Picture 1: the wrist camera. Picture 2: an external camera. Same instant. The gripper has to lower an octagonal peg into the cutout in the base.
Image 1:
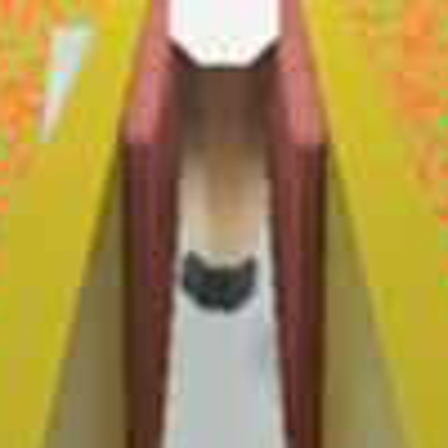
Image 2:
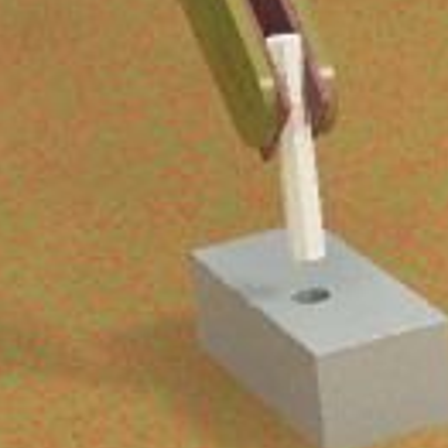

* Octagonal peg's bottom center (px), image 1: [224, 230]
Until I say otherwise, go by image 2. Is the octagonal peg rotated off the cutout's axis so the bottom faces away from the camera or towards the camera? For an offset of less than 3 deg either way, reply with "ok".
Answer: Towards
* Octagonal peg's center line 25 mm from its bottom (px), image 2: [295, 148]
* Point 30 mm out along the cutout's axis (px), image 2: [297, 173]
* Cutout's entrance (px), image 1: [219, 274]
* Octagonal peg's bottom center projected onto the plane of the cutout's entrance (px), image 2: [312, 296]
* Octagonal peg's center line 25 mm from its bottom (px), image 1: [224, 143]
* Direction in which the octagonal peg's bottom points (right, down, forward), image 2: [0.09, 0.97, 0.21]
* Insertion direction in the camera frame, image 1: [-0.06, 0.57, 0.82]
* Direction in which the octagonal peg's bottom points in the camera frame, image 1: [0.00, 0.44, 0.90]
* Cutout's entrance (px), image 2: [311, 296]
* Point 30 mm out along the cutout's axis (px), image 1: [238, 136]
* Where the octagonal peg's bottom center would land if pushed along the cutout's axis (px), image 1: [218, 271]
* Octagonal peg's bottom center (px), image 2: [307, 256]
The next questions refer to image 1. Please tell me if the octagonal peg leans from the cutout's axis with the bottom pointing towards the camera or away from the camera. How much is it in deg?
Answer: 9 deg away
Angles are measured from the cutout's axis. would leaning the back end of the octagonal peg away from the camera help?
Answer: yes
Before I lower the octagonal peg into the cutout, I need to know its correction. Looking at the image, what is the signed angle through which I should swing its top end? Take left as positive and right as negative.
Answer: -2°
